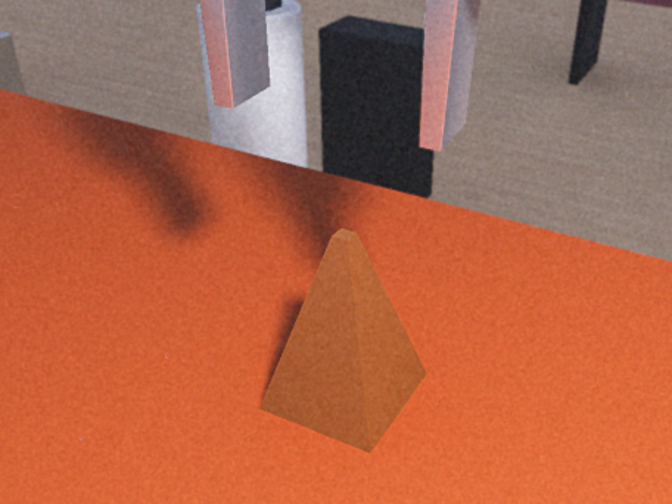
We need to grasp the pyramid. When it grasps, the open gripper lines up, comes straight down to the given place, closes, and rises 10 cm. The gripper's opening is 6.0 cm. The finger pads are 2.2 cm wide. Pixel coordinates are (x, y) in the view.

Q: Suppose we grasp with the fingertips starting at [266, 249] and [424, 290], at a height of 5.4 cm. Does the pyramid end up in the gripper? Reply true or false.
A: true
